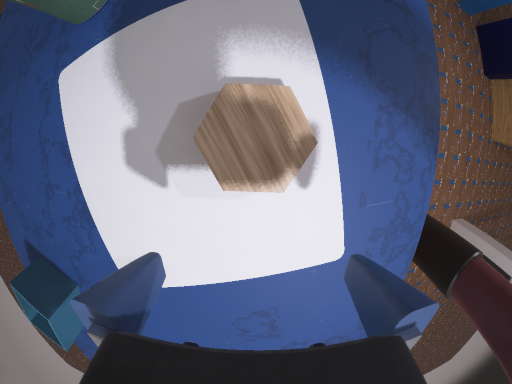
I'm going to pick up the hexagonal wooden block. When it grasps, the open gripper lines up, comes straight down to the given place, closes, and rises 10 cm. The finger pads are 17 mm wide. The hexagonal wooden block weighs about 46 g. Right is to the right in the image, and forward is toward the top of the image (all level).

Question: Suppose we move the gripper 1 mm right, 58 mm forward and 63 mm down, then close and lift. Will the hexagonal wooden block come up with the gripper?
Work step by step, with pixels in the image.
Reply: Open fingertips: [188, 143] and [325, 144]
Their height above the table: 6 mm
Way in: clear.
The fingers overlap it by 11 mm from their tips.
Width at the pads: 81 mm
Once gripped, the pads press on it head-on.
Weight: about 46 g
Center of mass: [255, 138], 3 mm horizontally from the middle of where it's gripped
The pads can hold that.
Answer: Yes

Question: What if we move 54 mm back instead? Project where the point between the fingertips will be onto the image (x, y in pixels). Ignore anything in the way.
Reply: [255, 330]

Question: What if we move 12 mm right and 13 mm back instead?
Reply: [277, 288]

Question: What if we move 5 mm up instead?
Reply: [254, 278]

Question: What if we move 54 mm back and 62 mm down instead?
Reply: [255, 273]
